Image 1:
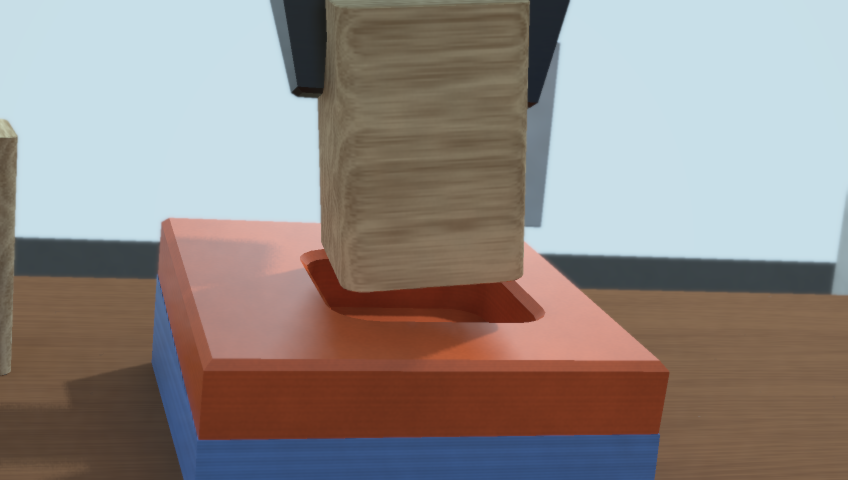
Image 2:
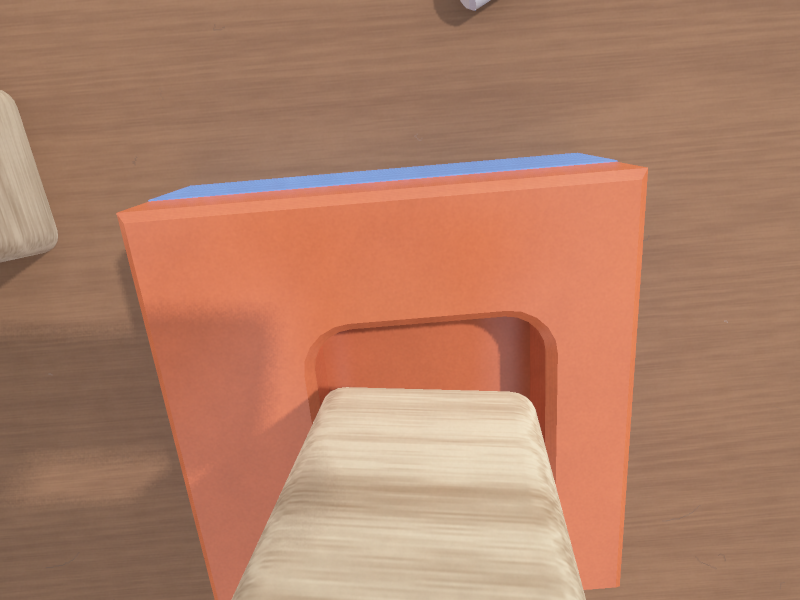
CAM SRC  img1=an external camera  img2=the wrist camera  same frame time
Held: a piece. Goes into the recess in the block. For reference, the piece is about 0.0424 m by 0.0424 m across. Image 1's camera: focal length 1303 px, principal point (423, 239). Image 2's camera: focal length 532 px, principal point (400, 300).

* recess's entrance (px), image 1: (418, 283)
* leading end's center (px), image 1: (418, 257)
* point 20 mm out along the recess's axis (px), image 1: (428, 205)
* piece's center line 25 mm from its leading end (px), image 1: (418, 156)
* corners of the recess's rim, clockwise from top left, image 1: (302, 250), (482, 255), (547, 320), (341, 317)
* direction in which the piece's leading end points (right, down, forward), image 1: [0.00, 0.95, 0.31]
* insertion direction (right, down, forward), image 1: [-0.11, 0.95, 0.28]
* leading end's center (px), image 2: (427, 479)
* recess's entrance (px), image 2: (435, 430)
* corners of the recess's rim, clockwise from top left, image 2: (308, 336), (548, 316), (546, 513), (336, 529)
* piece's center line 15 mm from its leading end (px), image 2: (423, 532)
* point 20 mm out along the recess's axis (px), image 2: (444, 491)
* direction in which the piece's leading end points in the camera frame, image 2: [0.10, -0.33, 0.94]
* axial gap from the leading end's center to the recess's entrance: 8.6 mm
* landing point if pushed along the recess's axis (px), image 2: (424, 454)
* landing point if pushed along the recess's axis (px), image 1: (414, 291)
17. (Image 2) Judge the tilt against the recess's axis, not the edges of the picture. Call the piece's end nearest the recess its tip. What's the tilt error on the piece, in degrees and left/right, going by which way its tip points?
7° right
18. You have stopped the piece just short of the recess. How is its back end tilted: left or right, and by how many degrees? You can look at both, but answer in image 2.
Left, 7°
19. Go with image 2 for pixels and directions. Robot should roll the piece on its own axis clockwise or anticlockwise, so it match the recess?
anticlockwise
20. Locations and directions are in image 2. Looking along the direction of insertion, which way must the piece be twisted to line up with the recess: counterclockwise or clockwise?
counterclockwise
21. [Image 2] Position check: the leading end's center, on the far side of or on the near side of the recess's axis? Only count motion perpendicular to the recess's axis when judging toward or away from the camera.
far side
